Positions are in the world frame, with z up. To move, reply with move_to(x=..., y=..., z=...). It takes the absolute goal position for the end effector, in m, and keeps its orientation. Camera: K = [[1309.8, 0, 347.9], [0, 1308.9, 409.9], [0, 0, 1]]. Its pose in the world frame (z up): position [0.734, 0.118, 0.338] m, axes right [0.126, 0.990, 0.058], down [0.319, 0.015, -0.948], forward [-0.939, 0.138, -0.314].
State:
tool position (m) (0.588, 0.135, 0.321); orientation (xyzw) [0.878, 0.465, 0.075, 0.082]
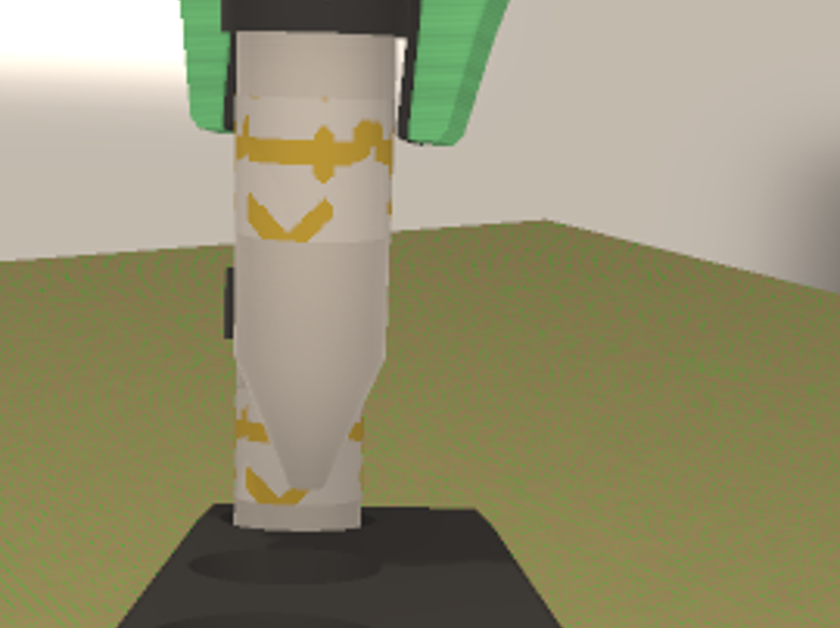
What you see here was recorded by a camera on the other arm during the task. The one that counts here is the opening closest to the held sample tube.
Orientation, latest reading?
[0.878, 0.465, 0.075, 0.082]
